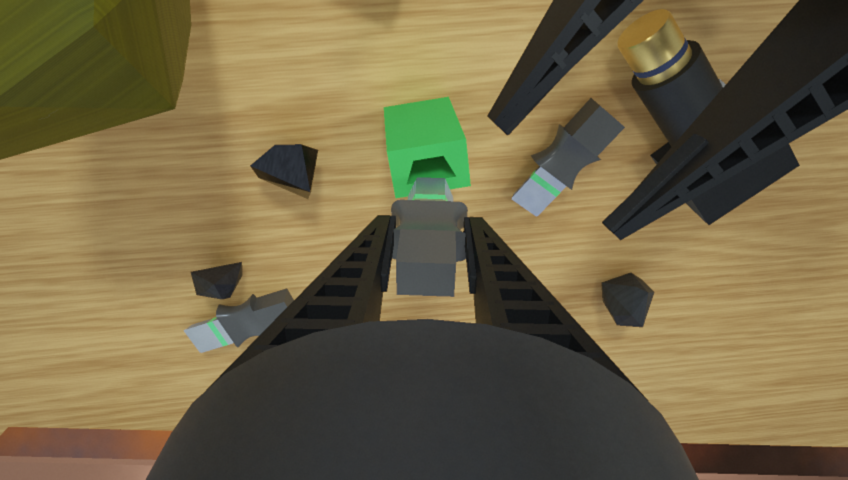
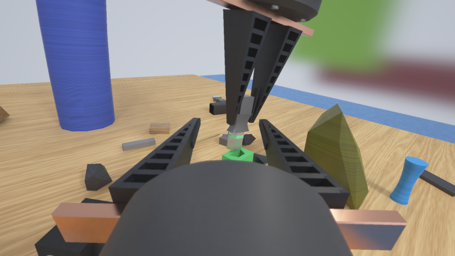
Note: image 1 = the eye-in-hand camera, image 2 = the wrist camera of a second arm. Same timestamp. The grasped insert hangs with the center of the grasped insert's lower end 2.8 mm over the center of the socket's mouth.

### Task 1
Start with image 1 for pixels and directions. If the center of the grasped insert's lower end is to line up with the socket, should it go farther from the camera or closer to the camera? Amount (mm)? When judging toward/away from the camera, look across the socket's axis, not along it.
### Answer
4.9 mm closer
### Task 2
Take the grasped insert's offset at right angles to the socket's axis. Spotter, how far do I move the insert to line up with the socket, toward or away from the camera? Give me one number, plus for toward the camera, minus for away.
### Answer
+4.9 mm
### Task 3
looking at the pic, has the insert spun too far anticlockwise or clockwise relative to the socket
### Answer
clockwise
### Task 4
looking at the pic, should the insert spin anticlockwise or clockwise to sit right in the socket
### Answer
anticlockwise
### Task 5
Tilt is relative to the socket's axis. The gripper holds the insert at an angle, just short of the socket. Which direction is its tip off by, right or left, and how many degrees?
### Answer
Right, 7 degrees
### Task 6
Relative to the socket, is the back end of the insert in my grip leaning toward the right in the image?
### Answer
No
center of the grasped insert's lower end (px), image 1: (430, 187)
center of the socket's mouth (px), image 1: (429, 169)
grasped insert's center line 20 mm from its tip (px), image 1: (429, 218)
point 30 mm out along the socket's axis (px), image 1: (440, 214)
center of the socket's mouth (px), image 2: (238, 153)
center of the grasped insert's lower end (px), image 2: (234, 148)
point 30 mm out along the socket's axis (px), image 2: (241, 123)
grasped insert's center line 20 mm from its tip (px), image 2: (238, 128)
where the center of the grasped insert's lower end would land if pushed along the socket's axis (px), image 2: (234, 151)
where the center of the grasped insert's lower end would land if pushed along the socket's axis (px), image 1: (430, 183)
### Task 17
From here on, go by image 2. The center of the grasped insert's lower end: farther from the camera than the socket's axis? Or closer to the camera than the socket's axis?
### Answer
farther
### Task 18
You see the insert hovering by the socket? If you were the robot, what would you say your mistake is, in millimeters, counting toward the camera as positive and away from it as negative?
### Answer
-3.3 mm
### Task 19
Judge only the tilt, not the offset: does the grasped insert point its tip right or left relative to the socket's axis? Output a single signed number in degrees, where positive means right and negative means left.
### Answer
-4
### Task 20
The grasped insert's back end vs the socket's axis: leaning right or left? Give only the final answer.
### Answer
right
